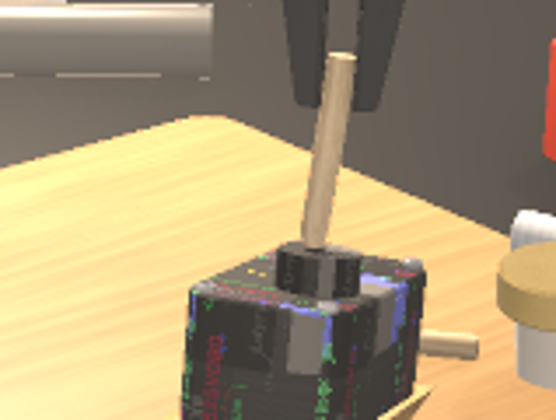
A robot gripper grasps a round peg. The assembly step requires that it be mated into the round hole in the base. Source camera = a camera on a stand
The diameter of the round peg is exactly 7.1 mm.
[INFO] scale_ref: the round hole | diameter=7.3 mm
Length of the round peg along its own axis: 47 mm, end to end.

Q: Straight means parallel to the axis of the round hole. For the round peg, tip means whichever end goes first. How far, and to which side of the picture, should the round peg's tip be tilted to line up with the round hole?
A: 4° to the right

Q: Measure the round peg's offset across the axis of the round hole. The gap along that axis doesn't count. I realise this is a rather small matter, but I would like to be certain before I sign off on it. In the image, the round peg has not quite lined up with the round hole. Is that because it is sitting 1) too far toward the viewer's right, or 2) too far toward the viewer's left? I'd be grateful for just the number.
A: 2
